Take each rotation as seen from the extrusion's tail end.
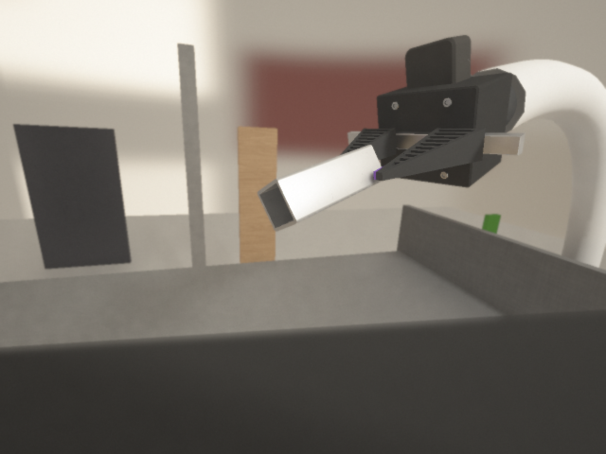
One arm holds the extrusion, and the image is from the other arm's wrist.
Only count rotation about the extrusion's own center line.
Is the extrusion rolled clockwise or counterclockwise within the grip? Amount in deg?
Clockwise, 27 deg
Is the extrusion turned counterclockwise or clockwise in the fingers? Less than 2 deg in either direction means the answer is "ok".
Clockwise
